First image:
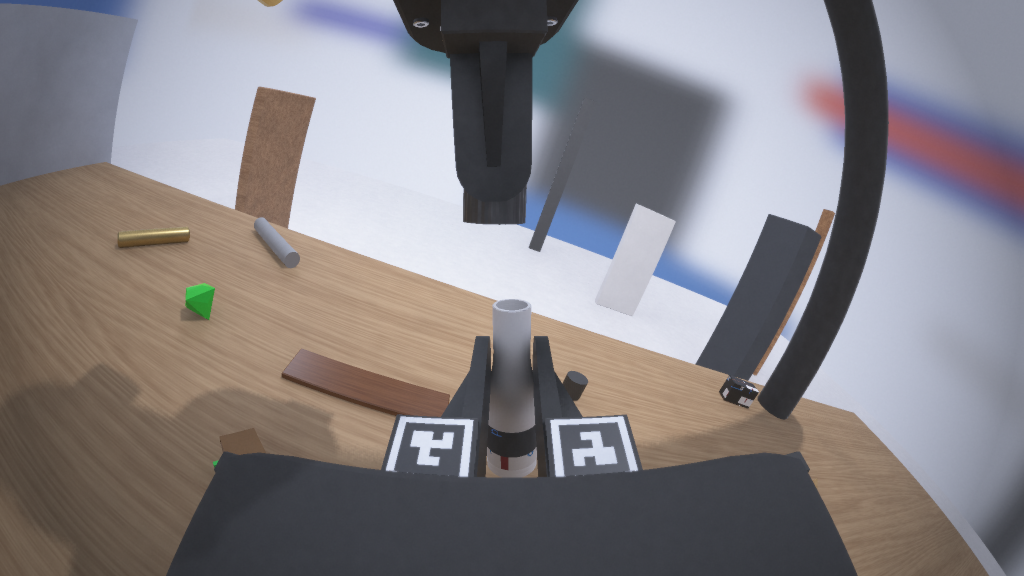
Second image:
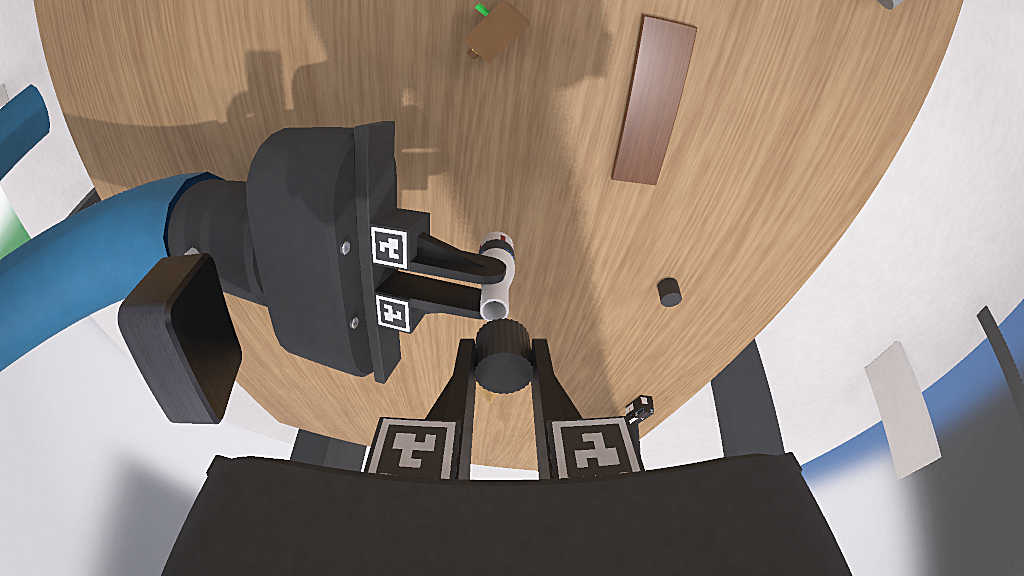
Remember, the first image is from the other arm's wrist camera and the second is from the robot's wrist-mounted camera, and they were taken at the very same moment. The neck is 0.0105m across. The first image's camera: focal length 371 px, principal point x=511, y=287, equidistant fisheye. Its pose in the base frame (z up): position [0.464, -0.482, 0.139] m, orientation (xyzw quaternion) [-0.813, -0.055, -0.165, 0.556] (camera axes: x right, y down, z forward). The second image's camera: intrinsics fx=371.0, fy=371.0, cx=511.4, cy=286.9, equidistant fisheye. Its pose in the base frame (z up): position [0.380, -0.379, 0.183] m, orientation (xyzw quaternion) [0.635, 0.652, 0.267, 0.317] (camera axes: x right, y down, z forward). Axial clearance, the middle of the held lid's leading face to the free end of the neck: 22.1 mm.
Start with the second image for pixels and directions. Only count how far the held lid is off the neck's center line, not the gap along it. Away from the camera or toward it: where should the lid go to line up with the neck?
Away from it
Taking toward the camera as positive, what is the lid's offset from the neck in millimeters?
4 mm
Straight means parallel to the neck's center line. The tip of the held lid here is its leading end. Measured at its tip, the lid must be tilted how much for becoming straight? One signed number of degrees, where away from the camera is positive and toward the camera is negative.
+2°
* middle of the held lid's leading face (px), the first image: x=494, y=221
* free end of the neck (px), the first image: x=511, y=304
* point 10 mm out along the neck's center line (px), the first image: x=511, y=268
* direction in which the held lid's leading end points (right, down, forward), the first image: [-0.03, 0.97, 0.26]
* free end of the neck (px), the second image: x=494, y=311
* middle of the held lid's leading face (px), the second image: x=502, y=339
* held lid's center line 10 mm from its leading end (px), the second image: x=503, y=362
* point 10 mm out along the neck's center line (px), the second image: x=493, y=327
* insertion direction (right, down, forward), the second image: [-0.02, -0.50, 0.86]
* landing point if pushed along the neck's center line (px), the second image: x=502, y=301
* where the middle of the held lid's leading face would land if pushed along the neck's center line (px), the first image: x=495, y=301
